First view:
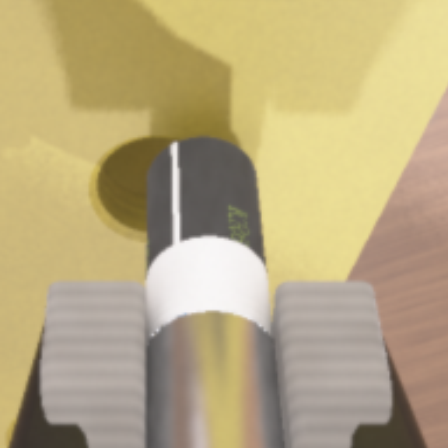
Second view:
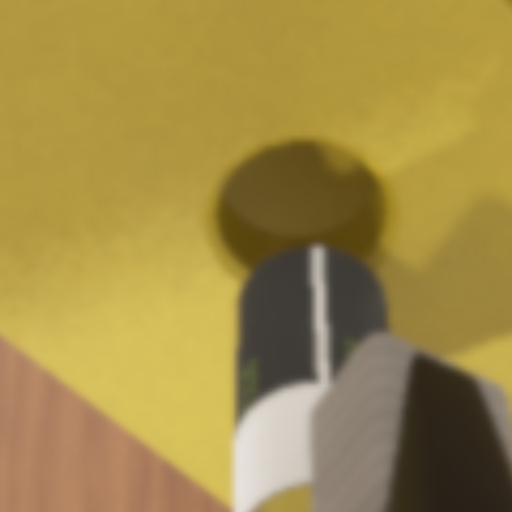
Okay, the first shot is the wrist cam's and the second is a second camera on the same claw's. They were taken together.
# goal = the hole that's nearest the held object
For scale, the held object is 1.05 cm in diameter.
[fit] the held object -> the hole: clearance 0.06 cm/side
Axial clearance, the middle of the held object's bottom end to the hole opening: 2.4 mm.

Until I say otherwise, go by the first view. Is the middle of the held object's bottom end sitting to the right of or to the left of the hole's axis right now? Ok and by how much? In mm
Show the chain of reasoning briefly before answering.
Tip at (201, 180), hole at (156, 191)
Gap along the axis ≈ 2.4 mm
Pushed straight in, it lands at (201, 164)
Its miss has a component of 45.2 px to the right
Scale that way ≈ 10.3 px/mm
Offset = 45.2 / 10.3 = 4.4 mm
Answer: Right, 4.4 mm

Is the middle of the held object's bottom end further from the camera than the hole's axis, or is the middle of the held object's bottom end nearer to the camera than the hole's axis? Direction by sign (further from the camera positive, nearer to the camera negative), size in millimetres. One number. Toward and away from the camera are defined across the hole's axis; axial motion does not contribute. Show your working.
The first view: tip at (201, 180), hole at (156, 191)
The second view: tip at (311, 306), hole at (302, 221)
Let g be the gap along the axis, d the offset away from the first view's camera, and s the offset to the right in the first view
s ≈ 4.4 mm
In the first view it looks -1.1 mm out along the axis: 0.6 g + 0.8 d - 0.02 s = -1.1
In the second view it looks 5.8 mm out along the axis: 0.55 g - 0.44 d + 0.71 s = 5.8
Solving: g = 2.4 mm, d = -3.1 mm
Answer: -3.1
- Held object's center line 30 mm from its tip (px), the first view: (213, 410)
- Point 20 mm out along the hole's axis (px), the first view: (154, 331)
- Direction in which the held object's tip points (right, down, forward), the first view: [0.00, -0.66, 0.75]
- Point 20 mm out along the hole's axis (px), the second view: (311, 405)
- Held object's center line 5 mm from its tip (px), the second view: (313, 350)
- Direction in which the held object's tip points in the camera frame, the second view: [0.00, -0.66, 0.75]
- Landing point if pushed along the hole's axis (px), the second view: (310, 286)

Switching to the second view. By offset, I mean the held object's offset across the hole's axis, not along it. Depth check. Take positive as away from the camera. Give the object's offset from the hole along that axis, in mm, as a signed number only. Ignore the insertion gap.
+5.4
